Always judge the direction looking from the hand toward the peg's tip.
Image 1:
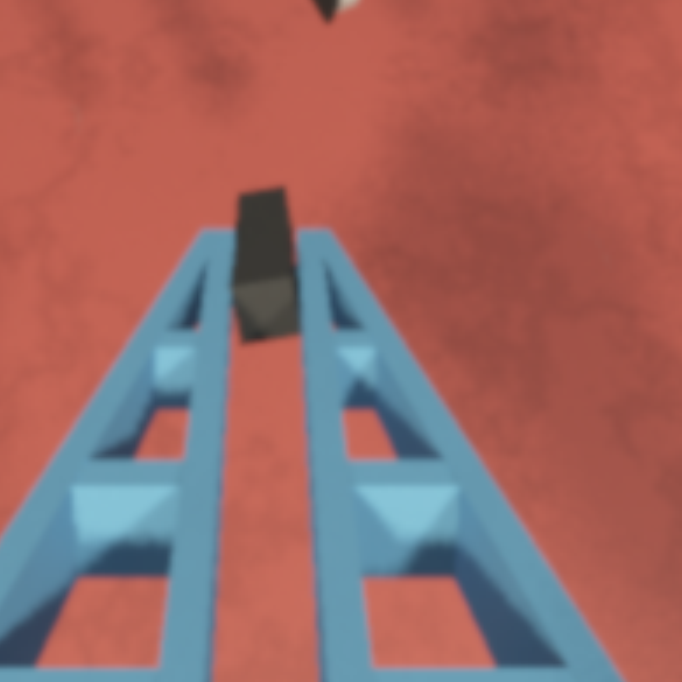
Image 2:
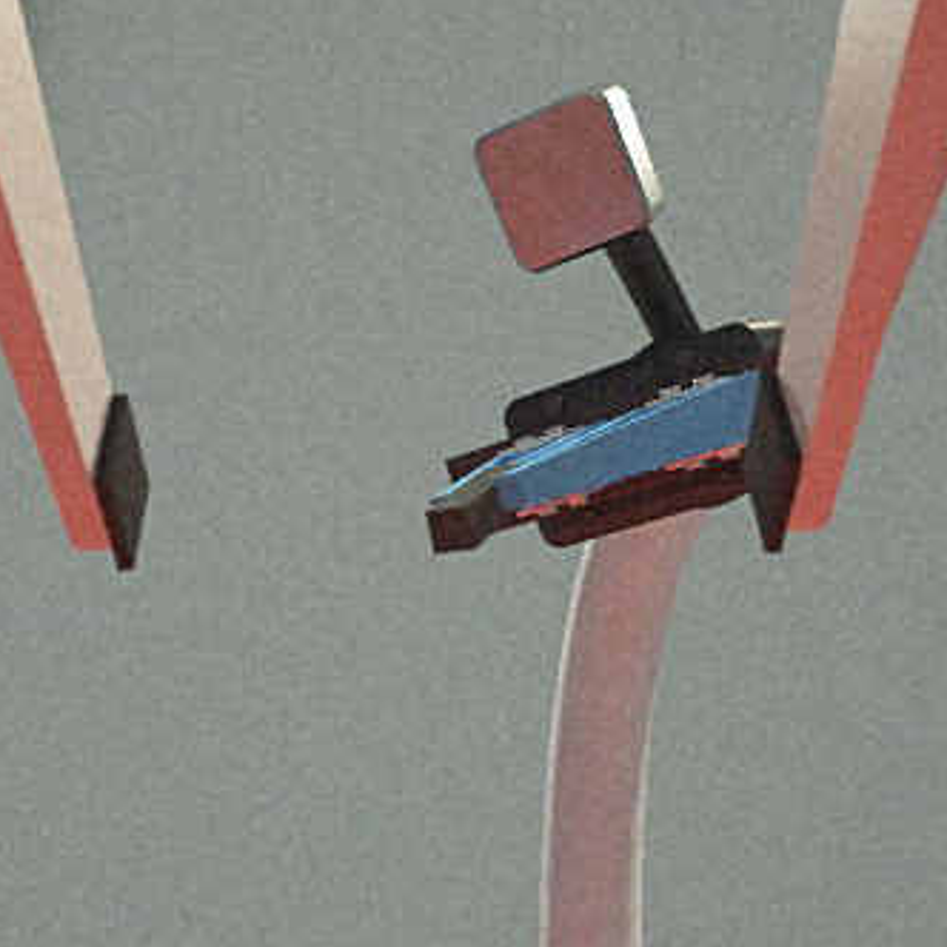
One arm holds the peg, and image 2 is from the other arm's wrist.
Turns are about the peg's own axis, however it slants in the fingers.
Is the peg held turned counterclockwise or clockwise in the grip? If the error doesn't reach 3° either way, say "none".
counterclockwise

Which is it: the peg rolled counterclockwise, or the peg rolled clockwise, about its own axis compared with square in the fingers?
counterclockwise

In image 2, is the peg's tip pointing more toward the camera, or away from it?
toward
